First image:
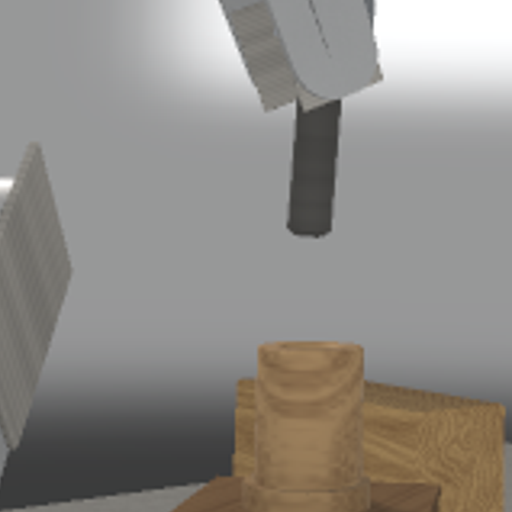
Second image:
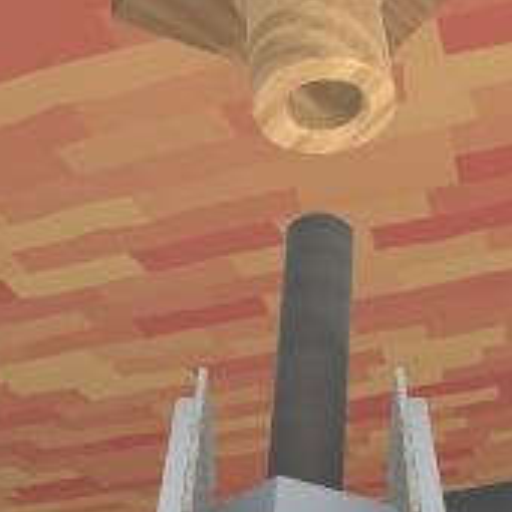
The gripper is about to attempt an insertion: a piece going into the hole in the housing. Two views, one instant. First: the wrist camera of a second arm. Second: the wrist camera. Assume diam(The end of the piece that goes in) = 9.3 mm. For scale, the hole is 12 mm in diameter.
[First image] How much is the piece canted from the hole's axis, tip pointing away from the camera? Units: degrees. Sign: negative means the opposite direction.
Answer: 7
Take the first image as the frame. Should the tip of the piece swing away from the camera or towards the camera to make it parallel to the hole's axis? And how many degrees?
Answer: Towards, 7°
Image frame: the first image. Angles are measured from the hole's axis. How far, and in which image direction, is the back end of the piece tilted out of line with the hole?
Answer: 3° to the right
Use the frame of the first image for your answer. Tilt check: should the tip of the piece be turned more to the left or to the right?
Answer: right
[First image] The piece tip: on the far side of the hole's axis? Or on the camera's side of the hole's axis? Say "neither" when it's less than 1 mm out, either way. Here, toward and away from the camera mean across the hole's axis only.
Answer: Camera's side
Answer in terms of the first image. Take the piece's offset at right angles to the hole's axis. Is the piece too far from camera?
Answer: No
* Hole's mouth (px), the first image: (311, 345)
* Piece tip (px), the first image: (308, 235)
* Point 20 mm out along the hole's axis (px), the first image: (313, 249)
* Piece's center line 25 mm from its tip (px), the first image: (318, 115)
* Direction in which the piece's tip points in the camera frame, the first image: [-0.08, 1.00, 0.01]
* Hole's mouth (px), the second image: (324, 109)
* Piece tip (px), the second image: (320, 226)
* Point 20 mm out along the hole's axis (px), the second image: (337, 217)
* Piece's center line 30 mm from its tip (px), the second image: (308, 430)
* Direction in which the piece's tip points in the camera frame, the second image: [0.06, -0.88, 0.47]
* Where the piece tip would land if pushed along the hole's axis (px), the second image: (307, 100)
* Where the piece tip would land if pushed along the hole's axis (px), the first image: (305, 347)
